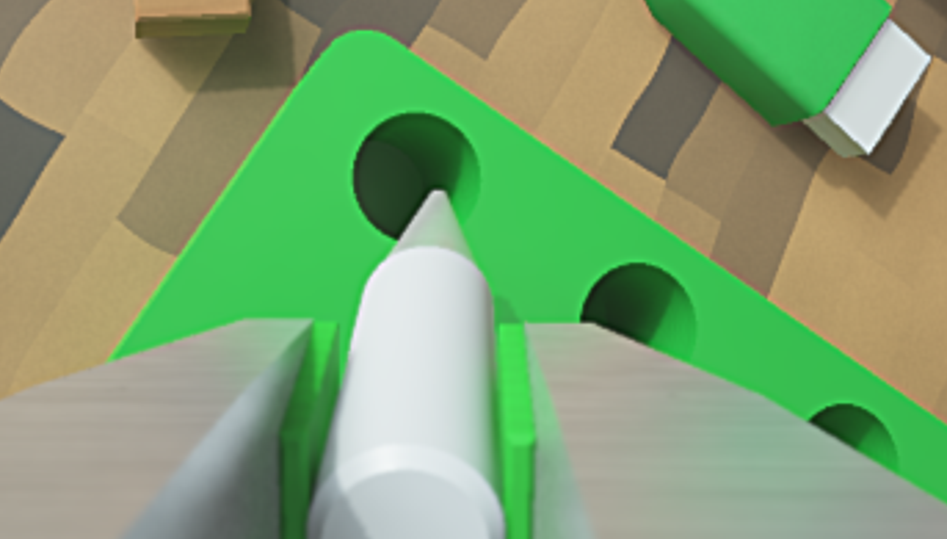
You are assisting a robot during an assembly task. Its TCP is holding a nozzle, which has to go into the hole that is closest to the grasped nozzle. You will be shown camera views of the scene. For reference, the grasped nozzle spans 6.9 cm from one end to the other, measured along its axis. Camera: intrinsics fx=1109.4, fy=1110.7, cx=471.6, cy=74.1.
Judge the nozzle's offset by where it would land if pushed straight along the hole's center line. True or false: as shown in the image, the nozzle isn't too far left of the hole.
False
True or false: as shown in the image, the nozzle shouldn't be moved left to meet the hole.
True
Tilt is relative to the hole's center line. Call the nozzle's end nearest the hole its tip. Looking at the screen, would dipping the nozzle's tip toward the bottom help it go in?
Yes
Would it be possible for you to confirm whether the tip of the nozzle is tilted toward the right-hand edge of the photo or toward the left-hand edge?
It is tilted toward the right-hand edge.
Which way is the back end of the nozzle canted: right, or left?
It's canted left.
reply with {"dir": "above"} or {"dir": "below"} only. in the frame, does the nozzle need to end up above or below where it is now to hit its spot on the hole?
{"dir": "above"}
